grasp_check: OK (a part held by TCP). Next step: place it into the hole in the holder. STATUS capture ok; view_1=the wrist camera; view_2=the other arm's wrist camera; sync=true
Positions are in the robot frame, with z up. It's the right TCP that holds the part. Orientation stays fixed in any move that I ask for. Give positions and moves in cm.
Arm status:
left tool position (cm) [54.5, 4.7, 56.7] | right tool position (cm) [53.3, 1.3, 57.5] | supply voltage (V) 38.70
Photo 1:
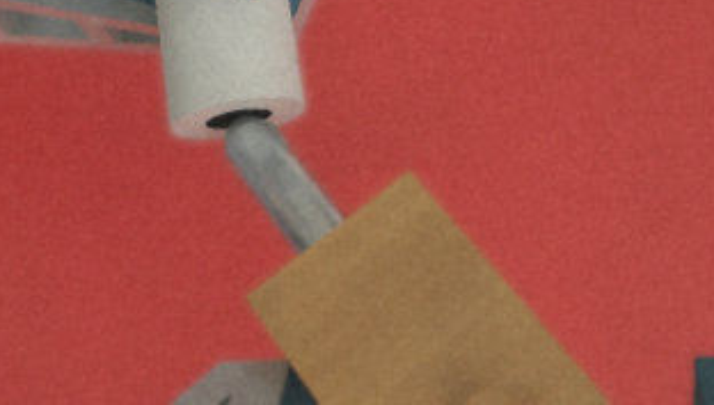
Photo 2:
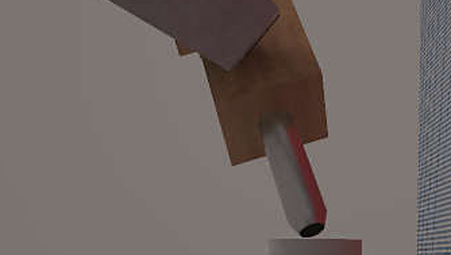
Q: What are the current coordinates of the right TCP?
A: [53.3, 1.3, 57.5]
